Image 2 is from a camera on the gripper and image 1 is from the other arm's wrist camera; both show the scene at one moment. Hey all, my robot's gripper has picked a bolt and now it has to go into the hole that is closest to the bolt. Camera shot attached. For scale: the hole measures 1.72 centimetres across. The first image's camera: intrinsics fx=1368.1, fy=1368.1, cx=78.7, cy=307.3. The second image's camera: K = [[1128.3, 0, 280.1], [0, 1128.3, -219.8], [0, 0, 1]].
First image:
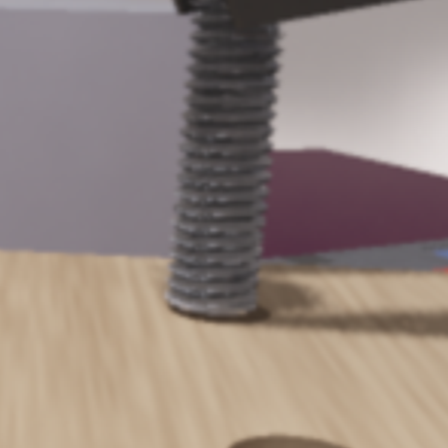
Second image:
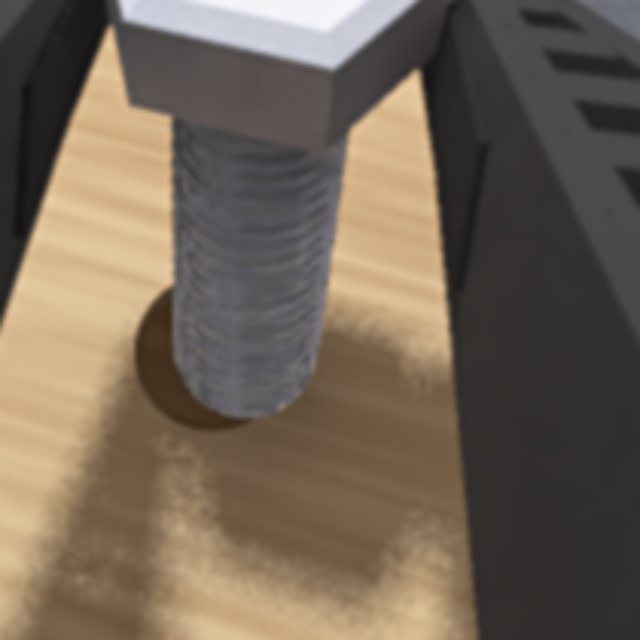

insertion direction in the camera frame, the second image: [-0.09, 0.79, 0.61]
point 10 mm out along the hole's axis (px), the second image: (217, 301)
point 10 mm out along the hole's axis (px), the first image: (224, 252)
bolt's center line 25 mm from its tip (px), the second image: (254, 218)
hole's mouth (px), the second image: (213, 347)
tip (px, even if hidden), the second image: (246, 345)
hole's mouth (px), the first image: (219, 310)
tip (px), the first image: (210, 302)
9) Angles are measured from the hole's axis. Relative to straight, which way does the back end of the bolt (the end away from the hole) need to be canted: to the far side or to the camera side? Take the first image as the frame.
Far side
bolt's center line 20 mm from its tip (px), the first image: (221, 186)
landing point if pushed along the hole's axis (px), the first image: (210, 304)
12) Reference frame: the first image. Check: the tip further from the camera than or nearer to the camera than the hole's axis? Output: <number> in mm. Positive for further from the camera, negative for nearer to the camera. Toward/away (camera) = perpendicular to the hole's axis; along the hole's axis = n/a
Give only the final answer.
+3.3
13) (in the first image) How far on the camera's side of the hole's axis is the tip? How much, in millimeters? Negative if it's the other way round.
-3.3
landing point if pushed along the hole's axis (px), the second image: (246, 347)
